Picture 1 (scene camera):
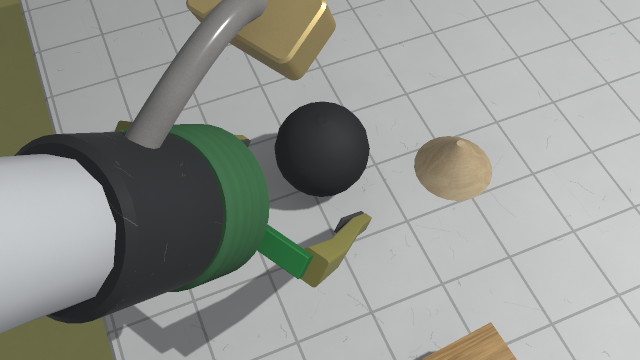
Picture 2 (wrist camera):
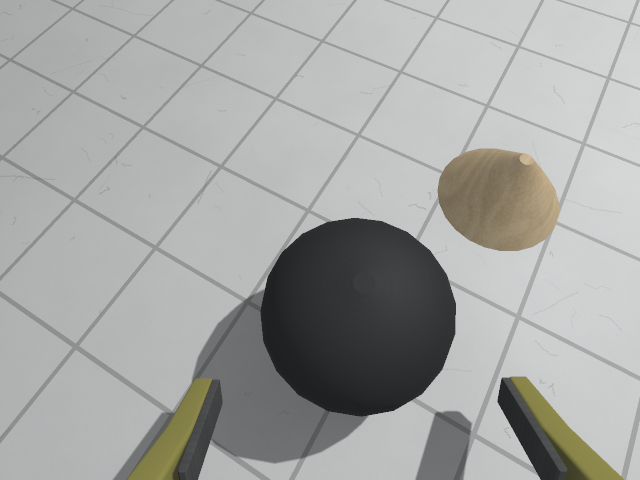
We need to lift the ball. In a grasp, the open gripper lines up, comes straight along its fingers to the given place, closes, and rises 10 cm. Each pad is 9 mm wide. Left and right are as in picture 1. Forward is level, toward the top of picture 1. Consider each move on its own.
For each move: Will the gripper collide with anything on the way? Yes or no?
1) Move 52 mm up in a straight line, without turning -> No
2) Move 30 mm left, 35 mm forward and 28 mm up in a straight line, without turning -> Yes
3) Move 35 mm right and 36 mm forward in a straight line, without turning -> No
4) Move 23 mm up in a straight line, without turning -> No
